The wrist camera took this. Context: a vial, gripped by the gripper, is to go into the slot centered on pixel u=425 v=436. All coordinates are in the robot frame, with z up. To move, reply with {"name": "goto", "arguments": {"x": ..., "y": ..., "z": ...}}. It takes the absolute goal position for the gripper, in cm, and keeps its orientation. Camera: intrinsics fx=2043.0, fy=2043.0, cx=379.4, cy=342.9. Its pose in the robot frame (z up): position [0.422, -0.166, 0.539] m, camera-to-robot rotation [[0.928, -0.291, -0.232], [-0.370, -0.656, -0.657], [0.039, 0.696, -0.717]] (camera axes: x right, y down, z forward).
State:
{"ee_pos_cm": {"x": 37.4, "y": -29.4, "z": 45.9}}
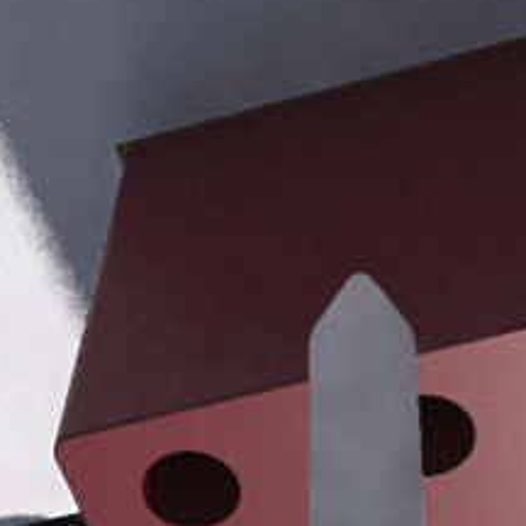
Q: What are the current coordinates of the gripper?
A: {"x": 37.4, "y": -29.4, "z": 45.9}

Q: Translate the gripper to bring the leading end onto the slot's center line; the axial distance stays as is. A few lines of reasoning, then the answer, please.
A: Now at {"x": 37.4, "y": -29.4, "z": 45.9}
Move by {"x": -0.1, "y": -2.1, "z": 0.4}
x: 37.4 - 0.1 = 37.3
y: -29.4 - 2.1 = -31.5
z: 45.9 + 0.4 = 46.3
Answer: {"name": "goto", "arguments": {"x": 37.3, "y": -31.5, "z": 46.3}}
